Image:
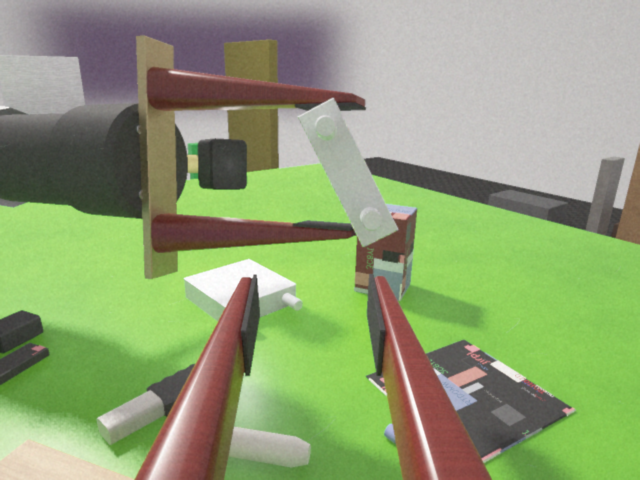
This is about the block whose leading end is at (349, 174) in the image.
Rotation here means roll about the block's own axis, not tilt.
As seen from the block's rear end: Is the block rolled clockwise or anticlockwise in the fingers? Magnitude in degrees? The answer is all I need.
clockwise, 29 degrees
